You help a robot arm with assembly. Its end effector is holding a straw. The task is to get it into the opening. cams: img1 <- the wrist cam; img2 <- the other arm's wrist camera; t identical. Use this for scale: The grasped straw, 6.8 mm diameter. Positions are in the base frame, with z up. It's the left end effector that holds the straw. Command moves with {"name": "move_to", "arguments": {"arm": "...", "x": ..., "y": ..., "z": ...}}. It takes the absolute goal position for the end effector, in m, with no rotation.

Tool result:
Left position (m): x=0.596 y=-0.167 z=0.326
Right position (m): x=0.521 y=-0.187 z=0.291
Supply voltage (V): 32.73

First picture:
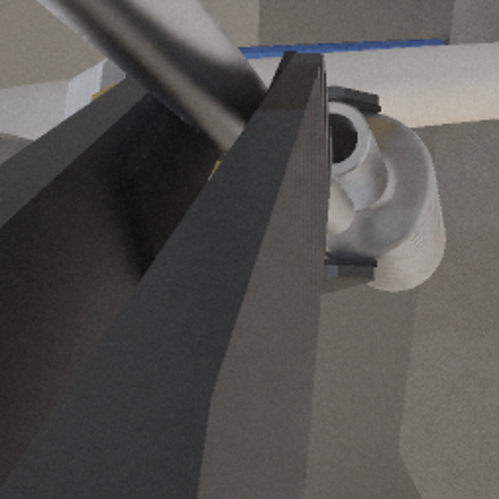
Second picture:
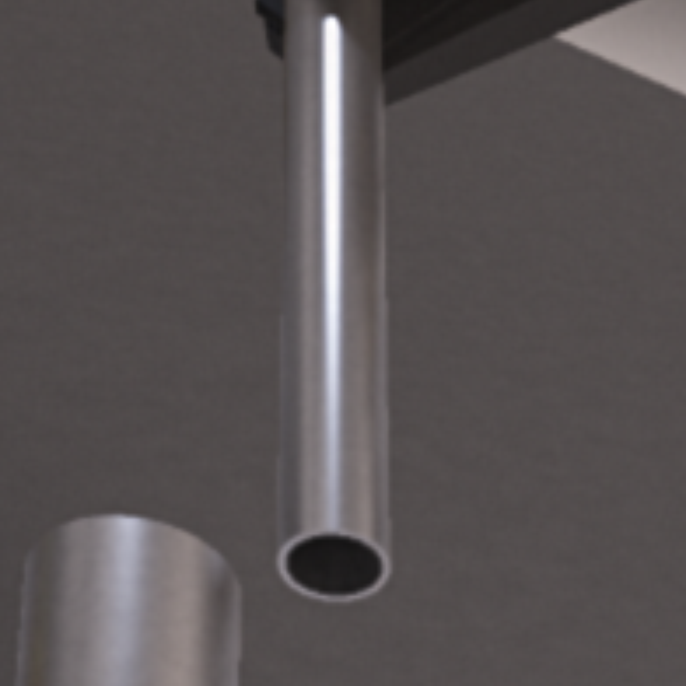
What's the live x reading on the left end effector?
0.596

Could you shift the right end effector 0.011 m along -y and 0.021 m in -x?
{"name": "move_to", "arguments": {"arm": "right", "x": 0.500, "y": -0.198, "z": 0.291}}
